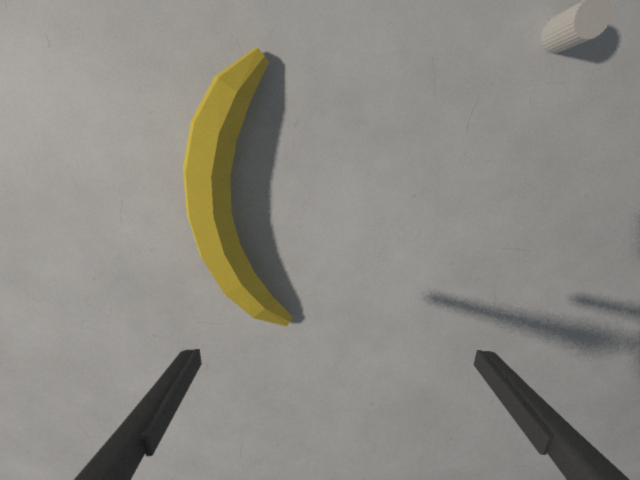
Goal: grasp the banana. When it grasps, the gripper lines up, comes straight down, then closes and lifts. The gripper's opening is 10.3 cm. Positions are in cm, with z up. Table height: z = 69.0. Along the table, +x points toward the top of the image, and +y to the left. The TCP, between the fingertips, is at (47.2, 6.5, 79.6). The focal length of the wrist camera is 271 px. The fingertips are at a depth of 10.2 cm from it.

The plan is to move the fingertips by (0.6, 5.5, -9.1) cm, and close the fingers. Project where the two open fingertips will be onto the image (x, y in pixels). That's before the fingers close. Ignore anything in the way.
(172, 253) and (322, 255)

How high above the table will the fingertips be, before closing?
1.4 cm

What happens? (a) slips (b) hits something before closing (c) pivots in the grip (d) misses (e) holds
a

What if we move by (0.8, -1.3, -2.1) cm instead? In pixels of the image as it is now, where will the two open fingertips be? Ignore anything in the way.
(248, 306) and (481, 307)

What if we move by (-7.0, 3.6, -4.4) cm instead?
(185, 399) and (355, 399)
